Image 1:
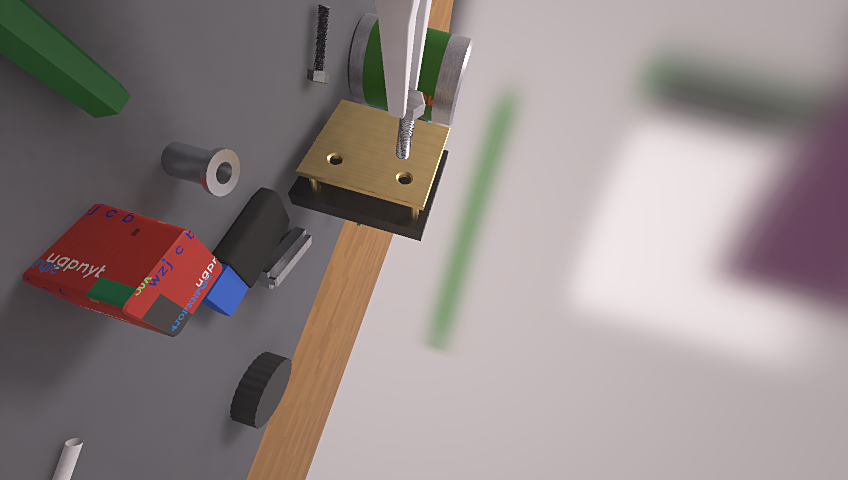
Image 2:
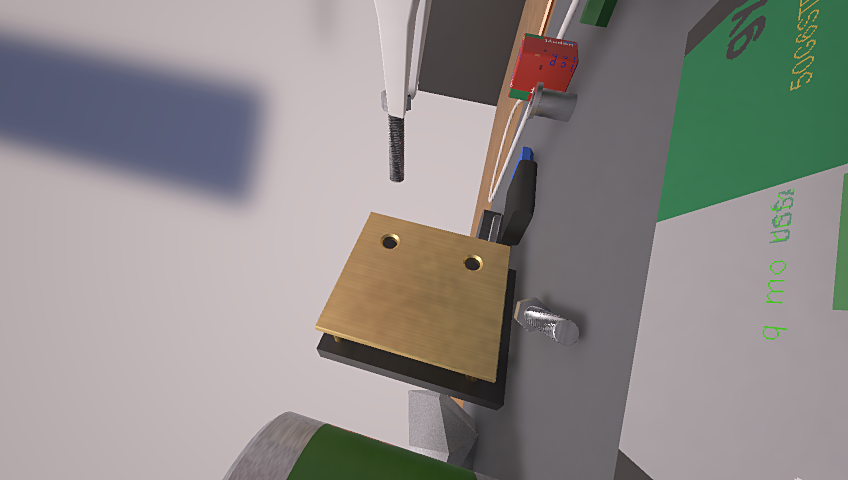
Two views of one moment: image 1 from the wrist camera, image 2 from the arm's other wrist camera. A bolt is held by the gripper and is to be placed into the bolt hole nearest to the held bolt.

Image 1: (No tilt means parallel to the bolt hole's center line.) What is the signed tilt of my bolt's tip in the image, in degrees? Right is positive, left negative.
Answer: -2°

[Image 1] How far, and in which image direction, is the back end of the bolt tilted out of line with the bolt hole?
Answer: 2° to the right

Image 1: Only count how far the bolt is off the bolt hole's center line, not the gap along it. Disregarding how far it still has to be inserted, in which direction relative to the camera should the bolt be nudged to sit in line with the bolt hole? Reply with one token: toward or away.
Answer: away

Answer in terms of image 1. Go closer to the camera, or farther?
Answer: Farther.

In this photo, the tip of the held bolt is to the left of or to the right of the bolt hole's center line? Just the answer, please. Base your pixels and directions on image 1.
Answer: Left

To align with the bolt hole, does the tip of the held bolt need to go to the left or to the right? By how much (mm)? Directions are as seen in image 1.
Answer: Right, 1.9 mm

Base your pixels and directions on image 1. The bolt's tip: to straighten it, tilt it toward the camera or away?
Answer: Toward, by 12°.

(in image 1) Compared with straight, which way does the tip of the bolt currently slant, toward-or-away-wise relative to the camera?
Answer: Away from the camera

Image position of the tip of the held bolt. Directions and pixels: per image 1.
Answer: (402, 154)

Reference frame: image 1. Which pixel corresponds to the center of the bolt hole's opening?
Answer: (404, 177)

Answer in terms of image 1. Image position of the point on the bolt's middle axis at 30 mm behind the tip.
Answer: (409, 105)

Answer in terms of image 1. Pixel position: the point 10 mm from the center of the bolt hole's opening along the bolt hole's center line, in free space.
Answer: (405, 164)

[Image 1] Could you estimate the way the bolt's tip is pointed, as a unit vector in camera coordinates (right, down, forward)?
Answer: [-0.13, 0.32, 0.94]

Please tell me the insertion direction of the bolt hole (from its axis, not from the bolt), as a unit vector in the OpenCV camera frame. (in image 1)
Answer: [-0.09, 0.51, 0.86]

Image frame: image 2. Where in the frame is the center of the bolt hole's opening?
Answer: (390, 241)

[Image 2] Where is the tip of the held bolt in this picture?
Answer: (397, 179)

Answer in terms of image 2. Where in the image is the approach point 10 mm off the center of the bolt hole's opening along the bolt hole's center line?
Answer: (390, 227)

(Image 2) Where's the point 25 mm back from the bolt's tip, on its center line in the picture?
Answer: (396, 117)

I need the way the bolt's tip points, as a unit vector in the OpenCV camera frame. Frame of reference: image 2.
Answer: [-0.03, 0.76, 0.65]

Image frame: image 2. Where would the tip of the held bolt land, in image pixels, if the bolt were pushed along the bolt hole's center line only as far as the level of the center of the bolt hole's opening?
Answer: (395, 223)

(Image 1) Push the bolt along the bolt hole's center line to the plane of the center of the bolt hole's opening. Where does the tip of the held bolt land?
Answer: (399, 193)

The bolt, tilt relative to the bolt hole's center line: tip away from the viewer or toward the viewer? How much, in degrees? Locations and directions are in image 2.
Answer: Toward, 12°

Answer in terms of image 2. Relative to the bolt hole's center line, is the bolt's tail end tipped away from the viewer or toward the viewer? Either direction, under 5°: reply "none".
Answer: Away
